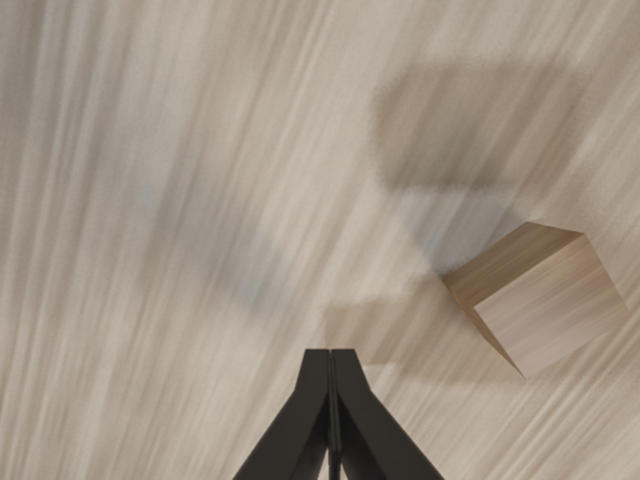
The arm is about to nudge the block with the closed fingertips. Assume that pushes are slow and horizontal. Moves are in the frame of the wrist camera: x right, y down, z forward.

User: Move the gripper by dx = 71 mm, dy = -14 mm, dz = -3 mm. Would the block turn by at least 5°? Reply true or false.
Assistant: true

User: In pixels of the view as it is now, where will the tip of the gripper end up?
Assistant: (558, 333)

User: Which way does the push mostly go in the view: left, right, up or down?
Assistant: right

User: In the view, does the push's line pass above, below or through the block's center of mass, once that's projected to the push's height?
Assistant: Below it
